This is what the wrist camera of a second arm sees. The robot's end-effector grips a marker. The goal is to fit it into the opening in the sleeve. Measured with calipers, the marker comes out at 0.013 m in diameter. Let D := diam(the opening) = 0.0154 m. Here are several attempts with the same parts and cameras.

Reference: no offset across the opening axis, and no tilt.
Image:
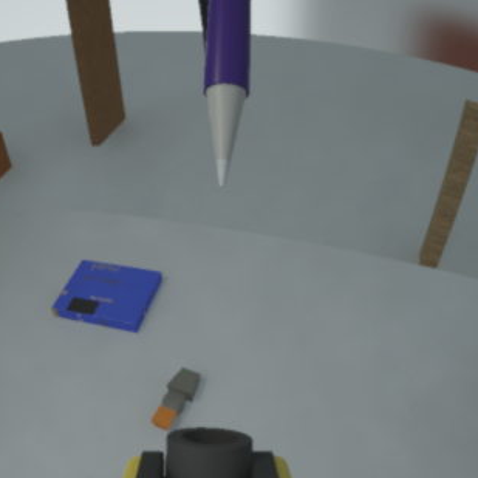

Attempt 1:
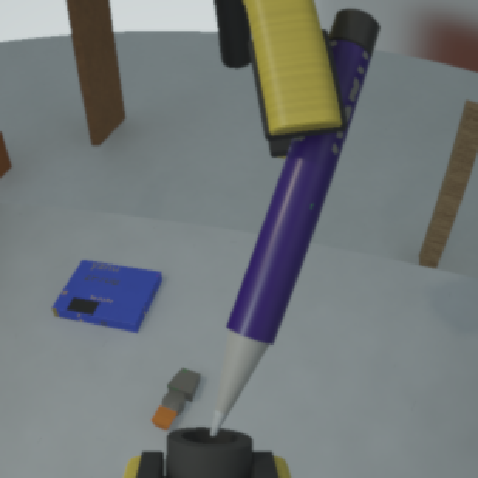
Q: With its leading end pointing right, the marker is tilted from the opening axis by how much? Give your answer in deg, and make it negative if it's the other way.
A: -17
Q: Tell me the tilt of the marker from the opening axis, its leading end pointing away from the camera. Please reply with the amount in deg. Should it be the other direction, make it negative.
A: 6
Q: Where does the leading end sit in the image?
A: [212, 435]
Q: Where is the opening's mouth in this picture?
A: [209, 436]
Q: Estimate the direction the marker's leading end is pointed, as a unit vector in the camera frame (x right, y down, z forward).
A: [-0.33, 0.93, 0.15]
